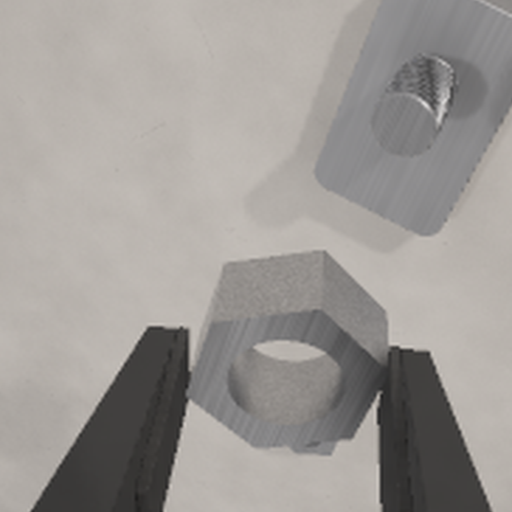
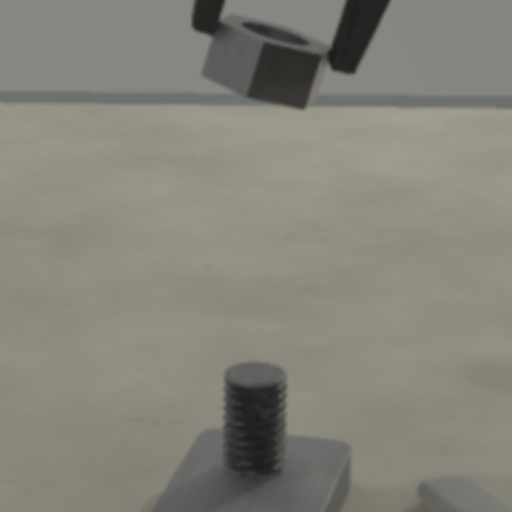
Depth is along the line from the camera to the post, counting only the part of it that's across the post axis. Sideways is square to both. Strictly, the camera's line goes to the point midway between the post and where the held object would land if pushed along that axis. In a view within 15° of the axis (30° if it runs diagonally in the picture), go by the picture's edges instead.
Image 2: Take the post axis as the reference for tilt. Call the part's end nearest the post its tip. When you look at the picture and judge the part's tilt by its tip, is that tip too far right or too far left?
The tip is too far left.

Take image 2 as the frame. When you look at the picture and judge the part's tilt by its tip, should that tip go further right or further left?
The tip should go further right.

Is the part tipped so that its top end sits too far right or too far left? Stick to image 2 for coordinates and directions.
right
